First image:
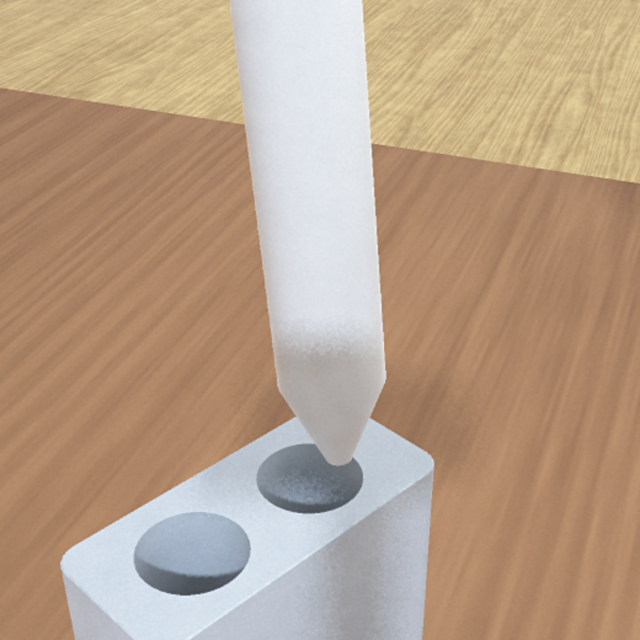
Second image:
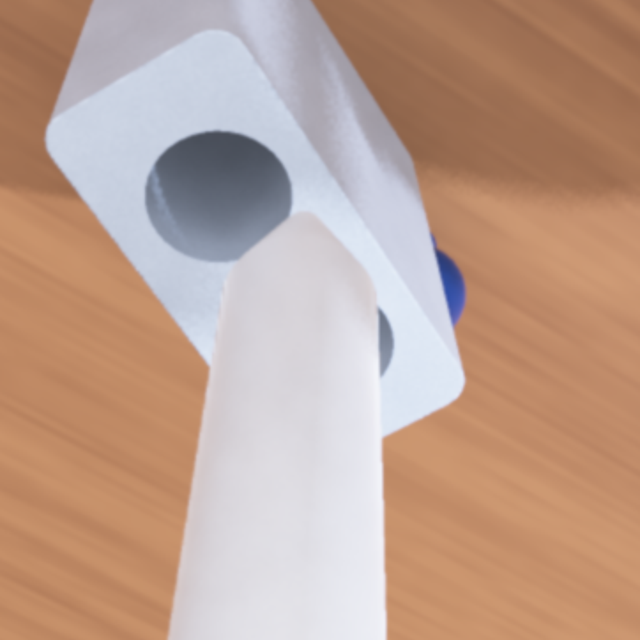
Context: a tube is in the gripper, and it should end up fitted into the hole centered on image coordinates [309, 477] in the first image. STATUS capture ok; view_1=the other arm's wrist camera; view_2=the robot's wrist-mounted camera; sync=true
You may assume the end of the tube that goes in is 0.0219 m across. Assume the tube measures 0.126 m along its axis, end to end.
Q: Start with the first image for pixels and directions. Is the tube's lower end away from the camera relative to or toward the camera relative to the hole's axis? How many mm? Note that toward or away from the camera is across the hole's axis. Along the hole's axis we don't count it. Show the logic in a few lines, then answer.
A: The first image: tip at [339, 457], hole at [309, 477]
The second image: tip at [304, 225], hole at [218, 197]
Let g be the gap along the axis, d the offset away from the first image's camera, and s the offset to the right in the first image
s ≈ 6.4 mm
In the first image it looks 3.9 mm out along the axis: 0.76 g + 0.65 d - 0.01 s = 3.9
In the second image it looks 13.4 mm across the axis (right is positive): -0.99 d + 0.14 s = 13.4
Solving: g = 16.0 mm, d = -12.6 mm
Final answer: 12.6 mm toward
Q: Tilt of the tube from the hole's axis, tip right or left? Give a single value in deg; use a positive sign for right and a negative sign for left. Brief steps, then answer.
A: Tip at [339, 457]
50 mm back along its center line: [318, 243]
If it were straight, that would be at [339, 248]
The difference has a component of 21.0 px left
At about 5.37 px/mm, that's 21.0 / 5.37 = 3.9 mm
Its rear end leans asin(3.9 / 50) = 4° that way, so its tip points right
Final answer: 4
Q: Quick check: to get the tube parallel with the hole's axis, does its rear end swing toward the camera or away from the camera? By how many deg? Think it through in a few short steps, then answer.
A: Tip at [339, 457]
50 mm back along its center line: [318, 243]
If it were straight, that would be at [339, 248]
The difference has a component of 6.3 px away from the camera
At about 2.55 px/mm, that's 6.3 / 2.55 = 2.5 mm
Its rear end leans asin(2.5 / 50) = 3° that way, so its tip points toward the camera
Final answer: 3 degrees toward
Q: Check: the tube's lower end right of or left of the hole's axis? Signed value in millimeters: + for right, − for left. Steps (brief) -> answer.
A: Tip at [339, 457], hole at [309, 477]
Gap along the axis ≈ 16.1 mm
Pushed straight in, it lands at [338, 514]
Its miss has a component of 28.7 px right
Scale that way ≈ 4.46 px/mm
Offset = 28.7 / 4.46 = 6.4 mm
Final answer: 6.4
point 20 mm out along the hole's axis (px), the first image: [308, 407]
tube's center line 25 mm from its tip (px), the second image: [297, 326]
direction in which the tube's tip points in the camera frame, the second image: [0.04, -0.43, 0.90]
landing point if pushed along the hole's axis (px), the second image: [301, 177]
